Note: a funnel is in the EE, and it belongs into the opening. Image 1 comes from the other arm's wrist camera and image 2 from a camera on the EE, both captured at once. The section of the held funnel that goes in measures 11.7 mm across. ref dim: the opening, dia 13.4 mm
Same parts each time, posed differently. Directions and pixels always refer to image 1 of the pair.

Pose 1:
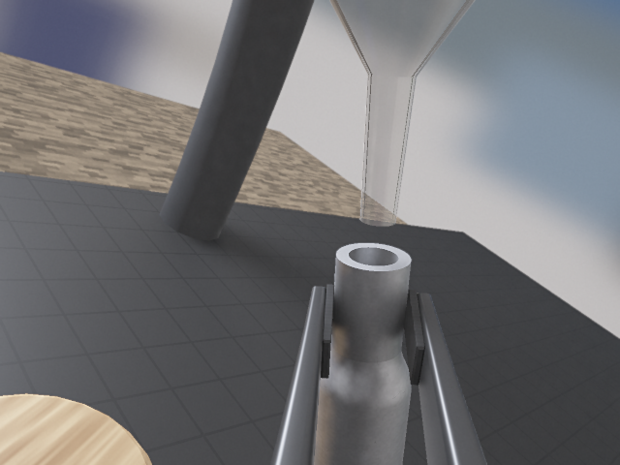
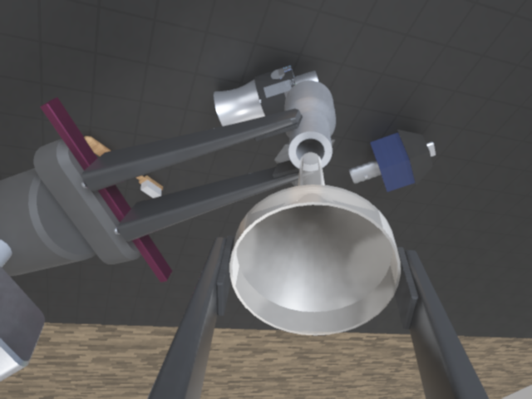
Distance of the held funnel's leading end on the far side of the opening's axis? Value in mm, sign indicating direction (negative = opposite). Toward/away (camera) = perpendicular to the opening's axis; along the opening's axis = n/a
0
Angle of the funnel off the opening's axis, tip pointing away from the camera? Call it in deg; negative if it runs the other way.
0
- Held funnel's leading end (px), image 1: (377, 220)

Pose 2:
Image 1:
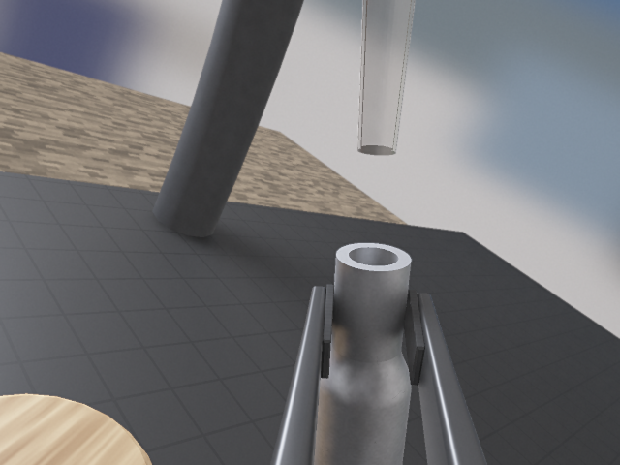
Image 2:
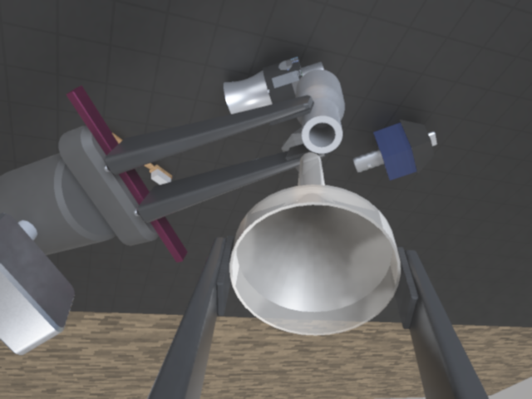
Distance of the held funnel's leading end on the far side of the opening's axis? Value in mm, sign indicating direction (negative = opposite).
-6
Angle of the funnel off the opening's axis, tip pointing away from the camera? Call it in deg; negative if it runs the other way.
0
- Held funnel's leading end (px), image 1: (376, 151)

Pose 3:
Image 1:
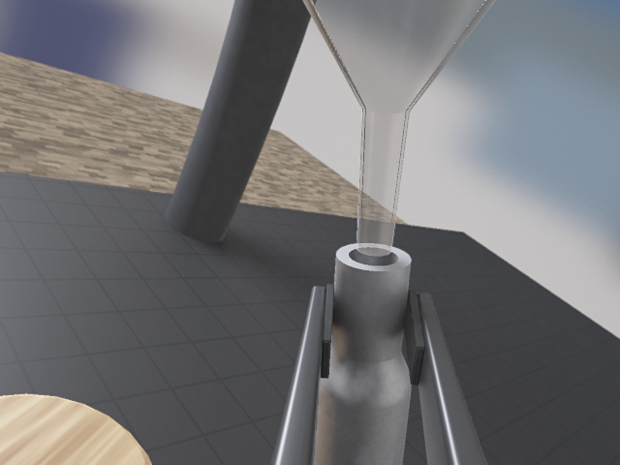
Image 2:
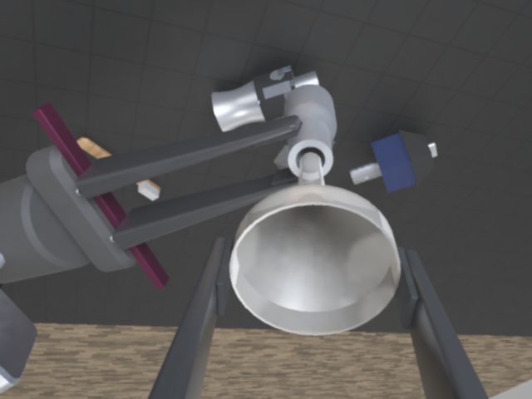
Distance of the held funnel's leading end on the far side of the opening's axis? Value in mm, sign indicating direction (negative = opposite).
0
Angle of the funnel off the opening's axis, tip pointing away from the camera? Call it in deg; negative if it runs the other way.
0
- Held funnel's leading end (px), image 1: (374, 249)
